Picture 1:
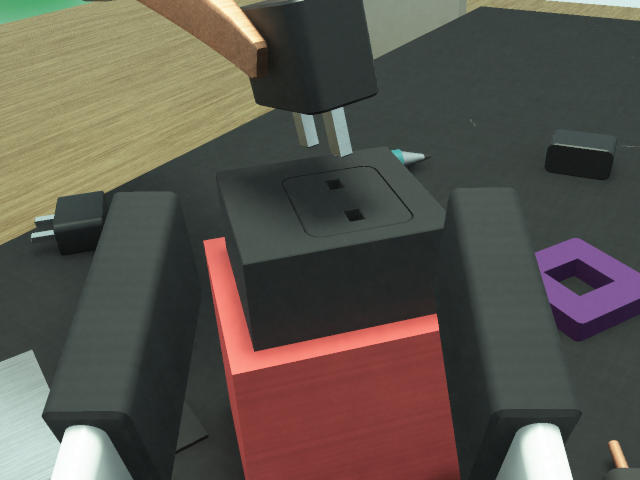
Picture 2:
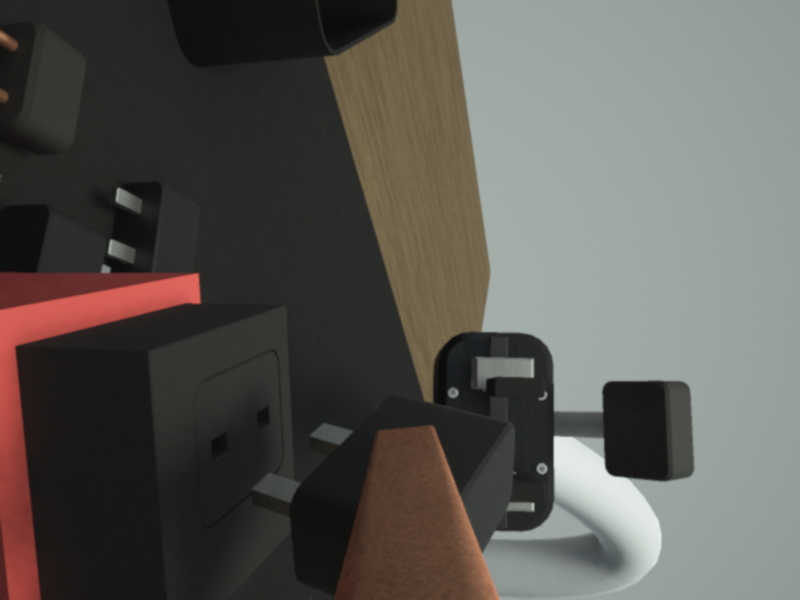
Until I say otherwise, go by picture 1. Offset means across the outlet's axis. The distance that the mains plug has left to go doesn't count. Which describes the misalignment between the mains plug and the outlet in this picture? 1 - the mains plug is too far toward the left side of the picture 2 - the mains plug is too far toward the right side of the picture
1
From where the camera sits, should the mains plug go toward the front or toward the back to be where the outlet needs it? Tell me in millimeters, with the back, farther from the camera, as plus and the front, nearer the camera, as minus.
-5.2 mm
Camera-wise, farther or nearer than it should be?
Farther
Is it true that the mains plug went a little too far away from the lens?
Yes
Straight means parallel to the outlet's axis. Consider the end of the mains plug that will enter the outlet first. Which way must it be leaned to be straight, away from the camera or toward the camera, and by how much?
Away from the camera, 9°
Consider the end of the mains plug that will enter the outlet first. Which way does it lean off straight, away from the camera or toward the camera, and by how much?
Toward the camera, 9°
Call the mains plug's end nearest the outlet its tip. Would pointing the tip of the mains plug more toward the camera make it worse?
Yes
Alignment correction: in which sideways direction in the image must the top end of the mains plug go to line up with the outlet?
Right
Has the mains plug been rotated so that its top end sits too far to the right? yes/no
no
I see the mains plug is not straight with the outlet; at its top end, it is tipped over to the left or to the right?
It is tipped to the left.
